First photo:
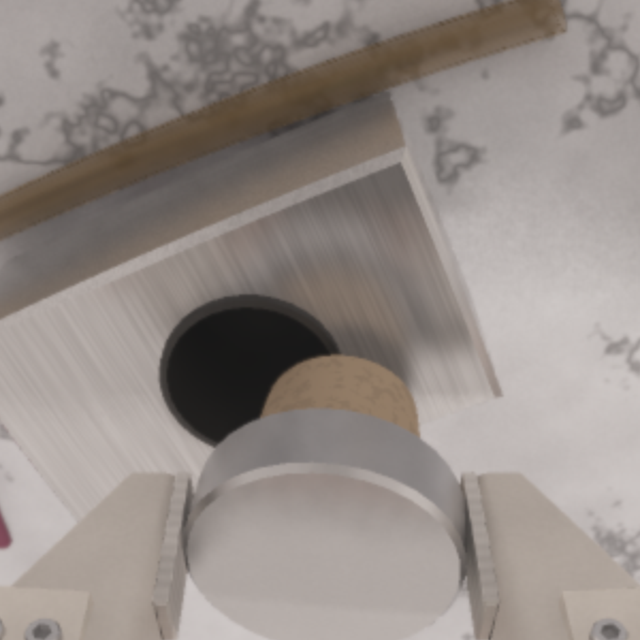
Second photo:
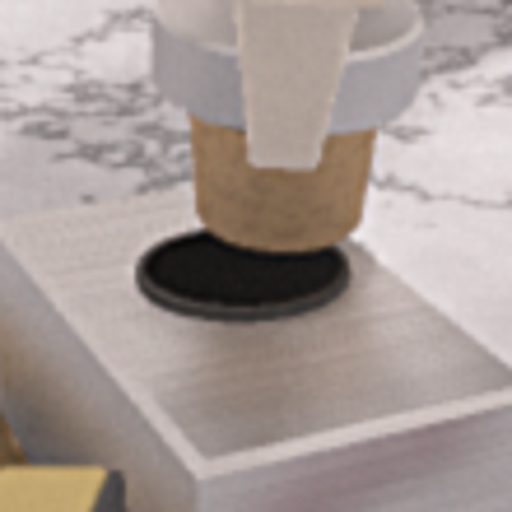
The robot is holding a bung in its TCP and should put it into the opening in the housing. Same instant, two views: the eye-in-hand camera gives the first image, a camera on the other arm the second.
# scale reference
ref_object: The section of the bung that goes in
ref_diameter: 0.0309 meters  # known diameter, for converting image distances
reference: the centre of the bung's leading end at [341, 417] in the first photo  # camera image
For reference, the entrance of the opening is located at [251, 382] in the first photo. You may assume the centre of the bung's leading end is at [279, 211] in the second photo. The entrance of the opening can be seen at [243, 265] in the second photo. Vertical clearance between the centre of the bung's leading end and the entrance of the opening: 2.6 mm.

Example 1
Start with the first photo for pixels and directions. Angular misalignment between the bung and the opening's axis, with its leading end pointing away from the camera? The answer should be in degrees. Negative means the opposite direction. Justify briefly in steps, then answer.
Leading end at [341, 417]
30 mm back along its center line: [326, 538]
If it were straight, that would be at [344, 532]
The difference has a component of 7.7 px away from the camera
At about 4.59 px/mm, that's 7.7 / 4.59 = 1.7 mm
Its back end leans asin(1.7 / 30) = 3° that way, so its leading end points toward the camera
So: -3
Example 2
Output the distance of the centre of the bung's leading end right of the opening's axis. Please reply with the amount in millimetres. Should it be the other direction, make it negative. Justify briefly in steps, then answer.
Leading end at [341, 417], opening at [251, 382]
Gap along the axis ≈ 2.6 mm
Pushed straight in, it lands at [341, 409]
Its miss has a component of 91.5 px right
Scale that way ≈ 5.44 px/mm
Offset = 91.5 / 5.44 = 16.8 mm
So: +16.8
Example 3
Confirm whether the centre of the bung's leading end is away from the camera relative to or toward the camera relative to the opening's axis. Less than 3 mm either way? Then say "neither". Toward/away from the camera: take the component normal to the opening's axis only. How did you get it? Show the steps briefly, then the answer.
The first photo: leading end at [341, 417], opening at [251, 382]
The second photo: leading end at [279, 211], opening at [243, 265]
Let g be the gap along the axis, d the offset away from the first photo's camera, and s the offset to the right in the first photo
s ≈ 16.8 mm
In the first photo it looks 4.2 mm out along the axis: 0.56 g + 0.82 d - 0.08 s = 4.2
In the second photo it looks 9.0 mm out along the axis: 0.91 g - 0.03 d + 0.4 s = 9.0
Solving: g = 2.7 mm, d = 4.9 mm
So: away
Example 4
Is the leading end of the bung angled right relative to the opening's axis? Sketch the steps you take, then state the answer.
Leading end at [341, 417]
30 mm back along its center line: [326, 538]
If it were straight, that would be at [344, 532]
The difference has a component of 17.7 px left
At about 6.44 px/mm, that's 17.7 / 6.44 = 2.7 mm
Its back end leans asin(2.7 / 30) = 5° that way, so its leading end points right
So: yes
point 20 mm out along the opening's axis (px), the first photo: [242, 451]
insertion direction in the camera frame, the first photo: [0.00, -0.53, 0.85]
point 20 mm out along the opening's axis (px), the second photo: [241, 148]
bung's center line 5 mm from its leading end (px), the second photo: [280, 184]
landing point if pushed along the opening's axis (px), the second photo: [279, 225]
